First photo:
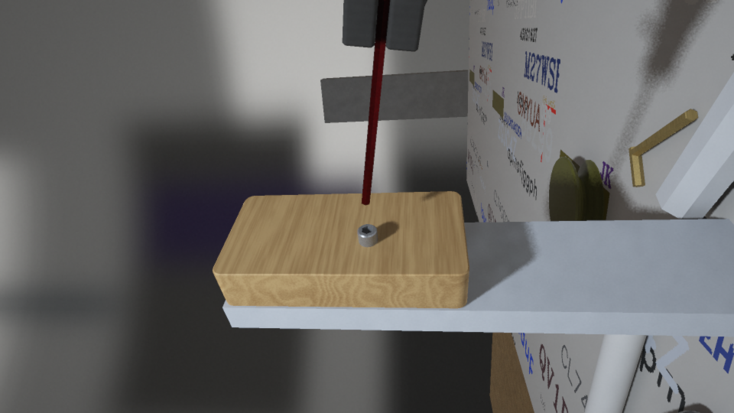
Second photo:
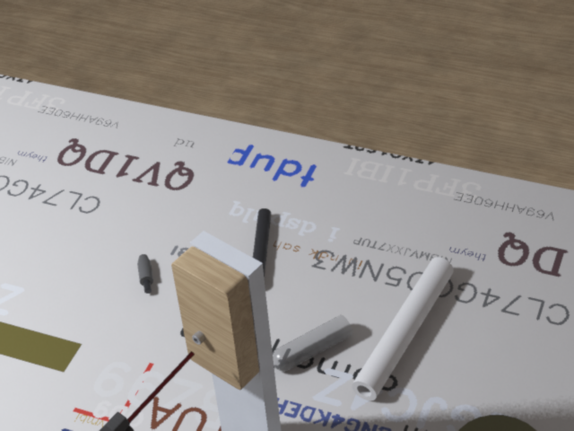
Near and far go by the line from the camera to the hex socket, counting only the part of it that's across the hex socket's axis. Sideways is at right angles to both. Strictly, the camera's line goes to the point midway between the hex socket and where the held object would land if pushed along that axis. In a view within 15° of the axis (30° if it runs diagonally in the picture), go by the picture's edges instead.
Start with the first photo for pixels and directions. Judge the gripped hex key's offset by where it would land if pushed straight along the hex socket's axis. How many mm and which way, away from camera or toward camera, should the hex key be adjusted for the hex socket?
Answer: 5 mm toward the camera.
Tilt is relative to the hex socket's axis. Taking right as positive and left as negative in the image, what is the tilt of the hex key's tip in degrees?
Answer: -9°
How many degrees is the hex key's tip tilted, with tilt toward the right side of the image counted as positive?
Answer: -9°
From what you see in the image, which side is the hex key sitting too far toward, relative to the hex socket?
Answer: The right
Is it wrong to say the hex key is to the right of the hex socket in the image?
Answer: No
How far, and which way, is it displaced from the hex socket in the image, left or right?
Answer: 1 mm right
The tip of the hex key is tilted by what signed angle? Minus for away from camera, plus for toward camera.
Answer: -4°
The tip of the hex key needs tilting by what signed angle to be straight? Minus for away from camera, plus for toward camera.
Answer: +4°
